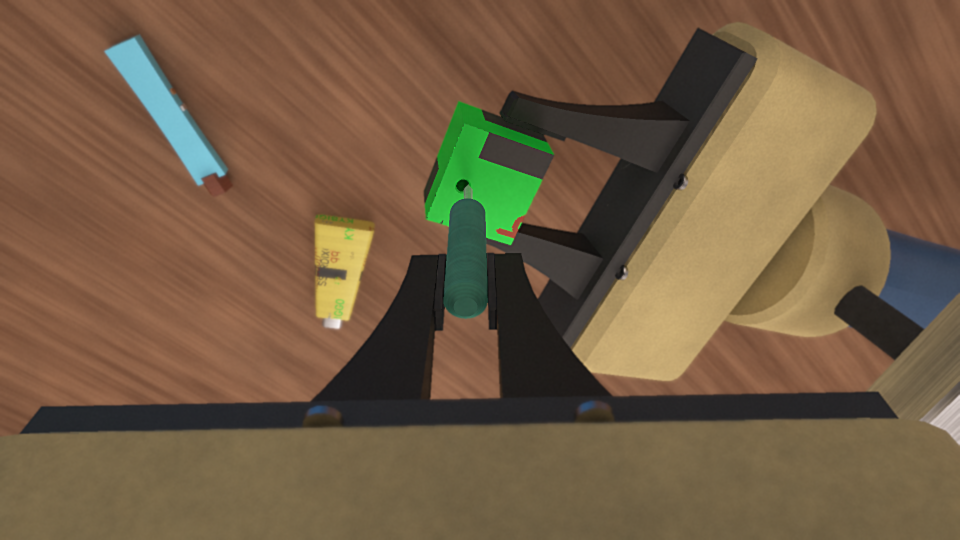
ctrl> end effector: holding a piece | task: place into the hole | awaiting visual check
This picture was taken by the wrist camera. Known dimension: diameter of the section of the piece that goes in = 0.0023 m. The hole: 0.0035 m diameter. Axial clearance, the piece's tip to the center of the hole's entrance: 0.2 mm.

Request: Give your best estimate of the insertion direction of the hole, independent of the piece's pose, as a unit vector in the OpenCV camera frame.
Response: [-0.12, -0.54, 0.83]
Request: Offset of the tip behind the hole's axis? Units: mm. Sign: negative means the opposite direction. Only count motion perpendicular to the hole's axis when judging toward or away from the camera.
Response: 0
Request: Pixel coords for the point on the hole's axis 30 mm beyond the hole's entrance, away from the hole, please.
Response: (475, 244)
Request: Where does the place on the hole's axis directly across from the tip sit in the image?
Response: (463, 186)
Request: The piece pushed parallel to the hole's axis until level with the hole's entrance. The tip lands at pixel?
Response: (468, 184)
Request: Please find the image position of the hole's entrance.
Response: (462, 186)
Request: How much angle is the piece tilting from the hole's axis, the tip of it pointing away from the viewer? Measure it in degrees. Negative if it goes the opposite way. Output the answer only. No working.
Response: 1.4
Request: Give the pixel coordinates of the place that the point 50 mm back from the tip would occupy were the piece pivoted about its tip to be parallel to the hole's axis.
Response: (493, 295)
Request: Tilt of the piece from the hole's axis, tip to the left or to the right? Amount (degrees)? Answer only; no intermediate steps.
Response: right, 5.9 degrees
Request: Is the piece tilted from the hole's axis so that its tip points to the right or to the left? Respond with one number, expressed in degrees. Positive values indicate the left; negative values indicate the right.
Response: -5.9
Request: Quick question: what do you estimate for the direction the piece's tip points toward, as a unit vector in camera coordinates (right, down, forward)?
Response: [-0.01, -0.54, 0.84]
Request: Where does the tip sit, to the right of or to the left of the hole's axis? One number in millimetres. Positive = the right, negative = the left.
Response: 1
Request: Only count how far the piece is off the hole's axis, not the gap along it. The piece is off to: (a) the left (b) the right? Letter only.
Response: b
